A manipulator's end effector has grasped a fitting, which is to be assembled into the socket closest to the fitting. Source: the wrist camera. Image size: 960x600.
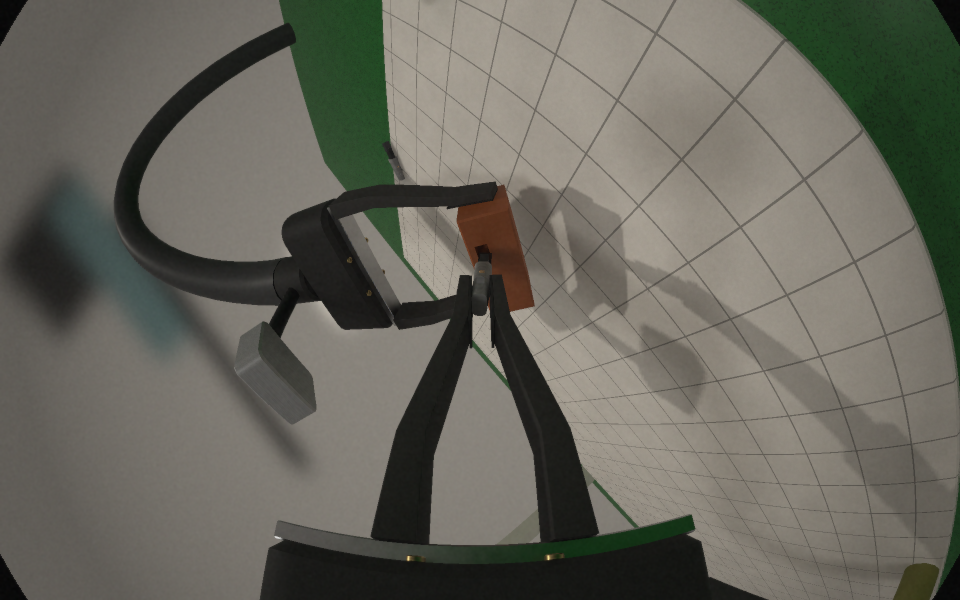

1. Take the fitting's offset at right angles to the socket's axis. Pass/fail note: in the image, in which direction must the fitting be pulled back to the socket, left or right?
Left
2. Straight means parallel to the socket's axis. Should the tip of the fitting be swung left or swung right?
It should be swung left.
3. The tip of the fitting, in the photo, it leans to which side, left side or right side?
right
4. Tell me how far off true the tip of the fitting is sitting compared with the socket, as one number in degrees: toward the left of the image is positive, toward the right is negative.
-3.4°
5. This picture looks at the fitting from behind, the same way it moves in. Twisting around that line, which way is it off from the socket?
Clockwise.
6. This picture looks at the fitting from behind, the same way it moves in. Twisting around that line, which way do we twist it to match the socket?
Counterclockwise.
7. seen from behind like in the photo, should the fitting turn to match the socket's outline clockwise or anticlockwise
anticlockwise
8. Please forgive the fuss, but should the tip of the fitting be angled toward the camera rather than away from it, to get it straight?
Yes
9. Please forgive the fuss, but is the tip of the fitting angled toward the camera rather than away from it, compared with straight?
No
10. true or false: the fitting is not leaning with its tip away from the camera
false
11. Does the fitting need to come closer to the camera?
Yes.
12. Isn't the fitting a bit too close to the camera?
No
